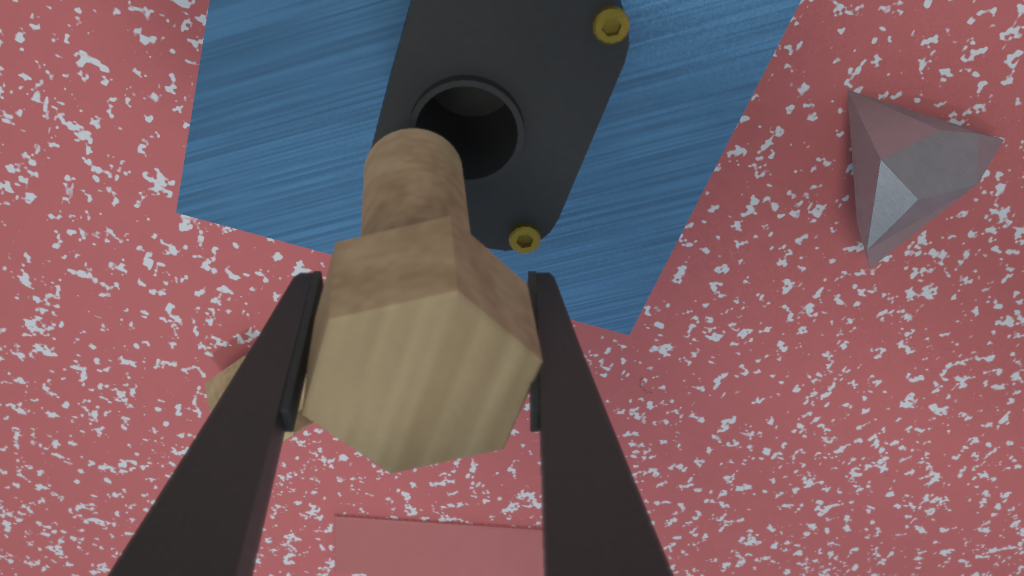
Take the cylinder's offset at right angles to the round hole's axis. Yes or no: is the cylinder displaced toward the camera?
No
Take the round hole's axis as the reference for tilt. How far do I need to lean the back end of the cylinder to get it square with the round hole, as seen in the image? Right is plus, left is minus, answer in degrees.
-6°
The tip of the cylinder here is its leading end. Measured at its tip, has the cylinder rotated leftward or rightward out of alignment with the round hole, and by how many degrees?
Leftward, 6°
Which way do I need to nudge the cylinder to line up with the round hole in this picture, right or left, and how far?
Right, 9 mm
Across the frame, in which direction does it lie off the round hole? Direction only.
left
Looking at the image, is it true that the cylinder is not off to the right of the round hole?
Yes
